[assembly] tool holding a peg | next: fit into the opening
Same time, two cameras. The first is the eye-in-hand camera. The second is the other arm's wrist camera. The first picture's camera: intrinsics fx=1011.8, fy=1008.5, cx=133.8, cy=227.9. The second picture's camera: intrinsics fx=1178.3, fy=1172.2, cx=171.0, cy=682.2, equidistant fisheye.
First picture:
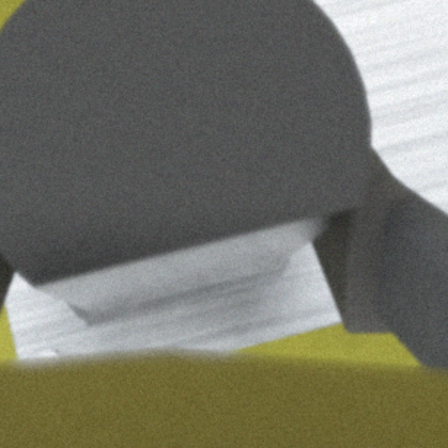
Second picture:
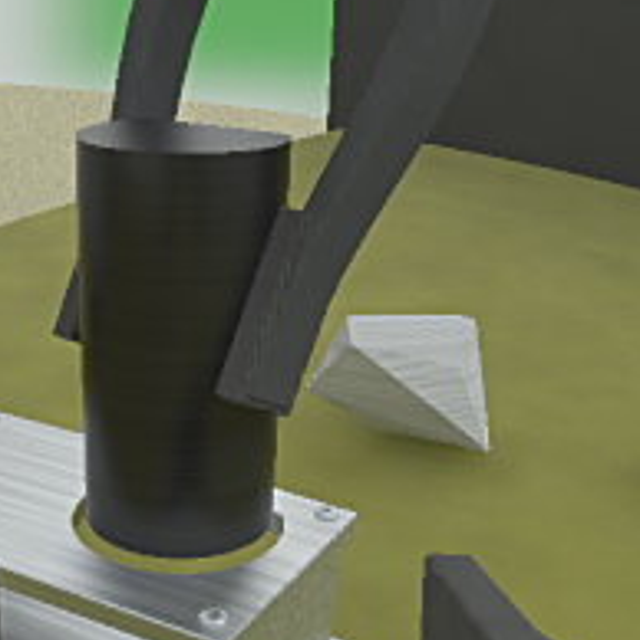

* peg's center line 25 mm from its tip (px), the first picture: (167, 210)
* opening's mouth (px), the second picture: (177, 518)
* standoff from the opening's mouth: 1.3 mm
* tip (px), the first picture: (168, 228)
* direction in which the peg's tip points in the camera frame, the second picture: [-0.01, 0.80, 0.60]
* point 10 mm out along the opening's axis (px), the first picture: (166, 219)
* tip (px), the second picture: (179, 511)
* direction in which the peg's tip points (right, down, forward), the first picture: [0.03, 0.11, 0.99]
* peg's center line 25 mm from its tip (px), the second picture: (180, 404)
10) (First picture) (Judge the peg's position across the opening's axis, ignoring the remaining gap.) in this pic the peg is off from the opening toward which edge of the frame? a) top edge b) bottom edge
b
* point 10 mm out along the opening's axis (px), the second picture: (178, 476)
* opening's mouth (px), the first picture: (166, 225)
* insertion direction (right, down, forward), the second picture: [-0.02, 0.80, 0.60]
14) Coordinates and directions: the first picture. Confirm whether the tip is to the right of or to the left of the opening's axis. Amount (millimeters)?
0.2 mm right
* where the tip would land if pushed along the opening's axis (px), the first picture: (168, 229)
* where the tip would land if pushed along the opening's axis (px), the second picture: (179, 517)
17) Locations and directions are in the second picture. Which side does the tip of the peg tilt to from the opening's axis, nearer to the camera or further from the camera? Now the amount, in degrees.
0°
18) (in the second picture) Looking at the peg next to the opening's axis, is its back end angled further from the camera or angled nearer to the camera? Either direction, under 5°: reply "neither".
neither
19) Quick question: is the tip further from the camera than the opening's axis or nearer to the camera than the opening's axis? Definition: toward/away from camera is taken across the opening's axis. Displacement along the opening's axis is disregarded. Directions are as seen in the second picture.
further
